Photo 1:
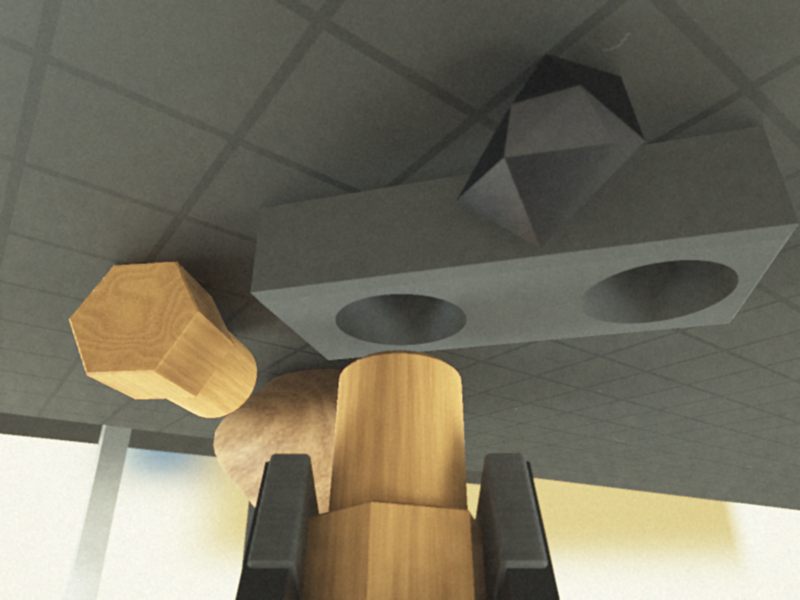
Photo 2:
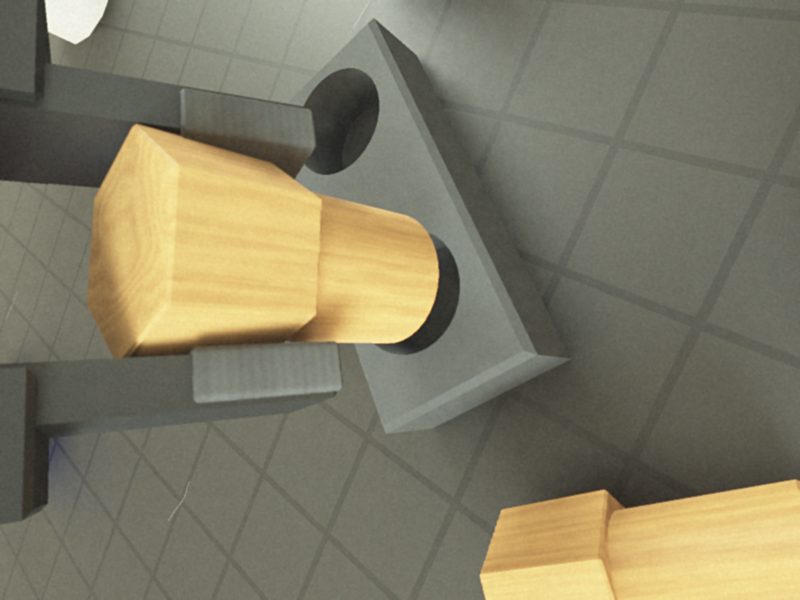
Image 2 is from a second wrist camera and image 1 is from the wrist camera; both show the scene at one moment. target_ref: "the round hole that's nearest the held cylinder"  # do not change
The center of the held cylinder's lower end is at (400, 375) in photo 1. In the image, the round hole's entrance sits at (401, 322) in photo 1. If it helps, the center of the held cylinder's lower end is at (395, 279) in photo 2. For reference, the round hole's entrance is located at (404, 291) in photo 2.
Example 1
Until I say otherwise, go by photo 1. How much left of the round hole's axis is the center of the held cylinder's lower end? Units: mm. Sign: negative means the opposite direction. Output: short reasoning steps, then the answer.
Tip at (400, 375), round hole at (401, 322)
Gap along the axis ≈ 11.6 mm
Pushed straight in, it lands at (400, 330)
Its miss has a component of 0.9 px left
Scale that way ≈ 4.09 px/mm
Offset = 0.9 / 4.09 = 0.2 mm
So: +0.2
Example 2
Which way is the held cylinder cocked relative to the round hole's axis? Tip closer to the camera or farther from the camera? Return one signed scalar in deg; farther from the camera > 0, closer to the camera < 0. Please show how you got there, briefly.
If it were straight, the held cylinder would be seen about 73° from end-on
It's seen about 63° from end-on
Its rear end leans 73 - 63 = 10° closer to the camera, so its tip points farther from the camera
So: +10
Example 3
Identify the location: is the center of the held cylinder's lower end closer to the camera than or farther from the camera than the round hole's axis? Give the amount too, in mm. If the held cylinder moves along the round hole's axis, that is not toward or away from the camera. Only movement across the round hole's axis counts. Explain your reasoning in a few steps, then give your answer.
Photo 1: tip at (400, 375), round hole at (401, 322)
Photo 2: tip at (395, 279), round hole at (404, 291)
Let g be the gap along the axis, d the offset away from photo 1's camera, and s the offset to the right in photo 1
s ≈ -0.2 mm
In photo 1 it looks 12.8 mm out along the axis: 0.92 g + 0.39 d = 12.8
In photo 2 it looks 2.6 mm out along the axis: 0.58 g - 0.73 d + 0.36 s = 2.6
Solving: g = 11.6 mm, d = 5.5 mm
So: 5.5 mm farther
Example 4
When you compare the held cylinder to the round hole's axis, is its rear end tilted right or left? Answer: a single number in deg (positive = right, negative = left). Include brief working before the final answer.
Tip at (400, 375)
30 mm back along its center line: (398, 504)
If it were straight, that would be at (400, 509)
The difference has a component of 2.2 px left
At about 4.7 px/mm, that's 2.2 / 4.7 = 0.5 mm
Its rear end leans asin(0.5 / 30) = 1° that way, so its tip points right
So: -1
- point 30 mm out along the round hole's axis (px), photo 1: (401, 450)
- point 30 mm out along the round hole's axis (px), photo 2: (321, 271)
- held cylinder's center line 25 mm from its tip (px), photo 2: (305, 267)
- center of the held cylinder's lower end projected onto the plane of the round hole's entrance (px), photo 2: (422, 286)
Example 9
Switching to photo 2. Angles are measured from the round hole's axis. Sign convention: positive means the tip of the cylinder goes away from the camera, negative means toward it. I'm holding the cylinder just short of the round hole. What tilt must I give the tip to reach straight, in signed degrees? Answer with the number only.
8
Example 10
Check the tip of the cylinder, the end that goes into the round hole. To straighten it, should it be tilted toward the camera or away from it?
Away from it
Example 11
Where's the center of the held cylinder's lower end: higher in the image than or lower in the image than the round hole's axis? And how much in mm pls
2.3 mm higher
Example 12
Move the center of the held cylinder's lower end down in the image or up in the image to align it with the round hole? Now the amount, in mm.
2.3 mm down
